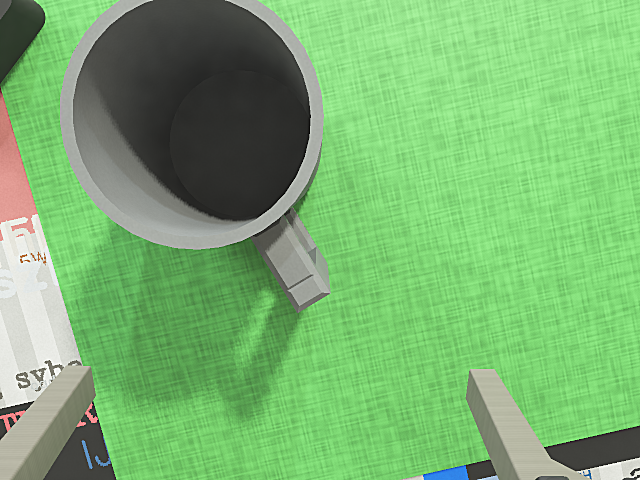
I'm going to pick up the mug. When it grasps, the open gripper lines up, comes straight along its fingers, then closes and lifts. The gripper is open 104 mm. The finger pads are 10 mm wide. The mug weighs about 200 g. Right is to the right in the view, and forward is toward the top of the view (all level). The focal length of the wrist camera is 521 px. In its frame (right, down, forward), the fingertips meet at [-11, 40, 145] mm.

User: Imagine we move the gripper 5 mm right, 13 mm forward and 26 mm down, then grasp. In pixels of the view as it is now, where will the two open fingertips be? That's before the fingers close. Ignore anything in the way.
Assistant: [140, 312] and [460, 314]

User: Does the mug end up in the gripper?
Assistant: No

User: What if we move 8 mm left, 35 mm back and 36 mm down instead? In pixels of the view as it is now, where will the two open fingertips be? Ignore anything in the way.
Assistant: [117, 439] and [412, 441]

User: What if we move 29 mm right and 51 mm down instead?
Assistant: [228, 330] and [505, 332]

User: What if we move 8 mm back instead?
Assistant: [94, 408] and [466, 411]

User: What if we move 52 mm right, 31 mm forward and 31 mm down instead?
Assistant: [287, 255] and [600, 258]
